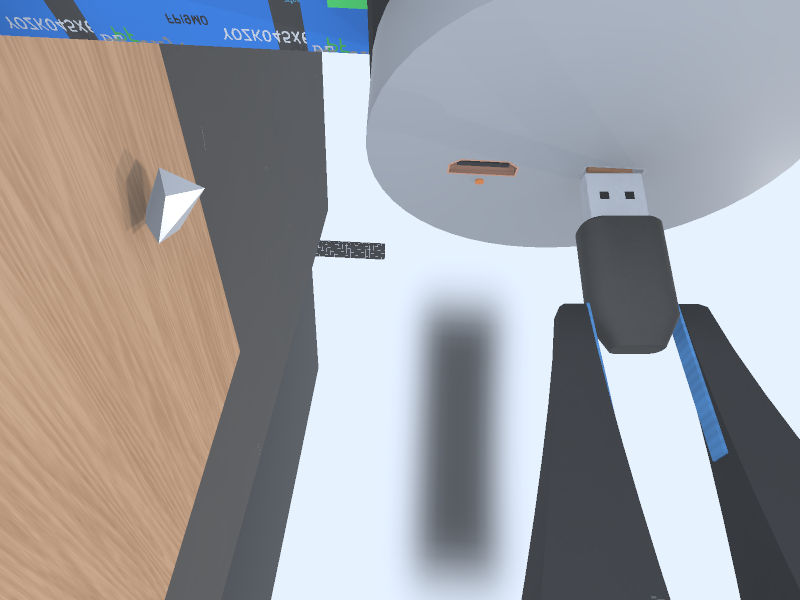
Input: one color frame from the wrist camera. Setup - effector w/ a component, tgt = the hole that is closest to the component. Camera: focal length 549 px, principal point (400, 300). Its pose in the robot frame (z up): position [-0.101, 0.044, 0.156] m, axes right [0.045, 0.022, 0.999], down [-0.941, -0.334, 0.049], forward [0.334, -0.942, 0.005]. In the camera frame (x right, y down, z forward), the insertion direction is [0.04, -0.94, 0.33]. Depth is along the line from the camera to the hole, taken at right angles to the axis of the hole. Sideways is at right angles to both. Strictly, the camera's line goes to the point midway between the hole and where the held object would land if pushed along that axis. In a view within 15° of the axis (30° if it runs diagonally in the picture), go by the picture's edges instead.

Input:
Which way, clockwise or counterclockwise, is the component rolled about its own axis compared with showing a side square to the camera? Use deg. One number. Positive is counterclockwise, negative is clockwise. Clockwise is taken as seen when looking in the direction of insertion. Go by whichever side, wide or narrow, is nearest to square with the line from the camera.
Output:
-23.8
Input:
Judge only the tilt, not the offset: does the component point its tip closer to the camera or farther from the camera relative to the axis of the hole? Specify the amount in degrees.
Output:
0.8 deg farther
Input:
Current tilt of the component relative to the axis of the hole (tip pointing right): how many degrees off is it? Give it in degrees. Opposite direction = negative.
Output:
-2.9
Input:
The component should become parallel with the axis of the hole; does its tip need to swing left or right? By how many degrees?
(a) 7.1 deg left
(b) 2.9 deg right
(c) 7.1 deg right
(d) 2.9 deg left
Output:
b
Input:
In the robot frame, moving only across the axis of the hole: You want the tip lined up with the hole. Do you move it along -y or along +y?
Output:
+y
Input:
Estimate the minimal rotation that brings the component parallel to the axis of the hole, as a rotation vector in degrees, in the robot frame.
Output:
[0, -2, 2]
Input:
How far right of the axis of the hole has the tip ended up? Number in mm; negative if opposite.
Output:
-0.4
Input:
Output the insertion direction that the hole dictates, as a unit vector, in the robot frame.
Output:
[1.00, 0.00, 0.00]
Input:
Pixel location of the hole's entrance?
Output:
(611, 174)
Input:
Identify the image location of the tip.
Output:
(609, 178)
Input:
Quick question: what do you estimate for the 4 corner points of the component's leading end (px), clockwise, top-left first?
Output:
(585, 172), (641, 172), (633, 184), (578, 184)
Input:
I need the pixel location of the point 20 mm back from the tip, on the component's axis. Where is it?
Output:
(623, 261)
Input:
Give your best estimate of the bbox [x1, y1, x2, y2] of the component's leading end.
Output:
[578, 172, 641, 184]
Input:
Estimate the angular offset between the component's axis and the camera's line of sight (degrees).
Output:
58.4
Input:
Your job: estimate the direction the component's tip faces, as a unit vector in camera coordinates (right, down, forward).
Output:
[0.00, -0.93, 0.37]
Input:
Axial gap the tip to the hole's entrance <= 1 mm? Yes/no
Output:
Yes
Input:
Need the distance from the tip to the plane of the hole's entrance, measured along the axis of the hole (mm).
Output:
0.5
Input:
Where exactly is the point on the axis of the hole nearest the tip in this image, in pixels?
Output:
(611, 176)
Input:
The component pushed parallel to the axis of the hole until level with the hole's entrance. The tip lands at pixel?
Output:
(609, 176)
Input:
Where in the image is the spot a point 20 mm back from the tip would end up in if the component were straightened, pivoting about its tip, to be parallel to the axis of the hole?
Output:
(617, 263)
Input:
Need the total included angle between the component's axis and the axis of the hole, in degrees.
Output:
3.0
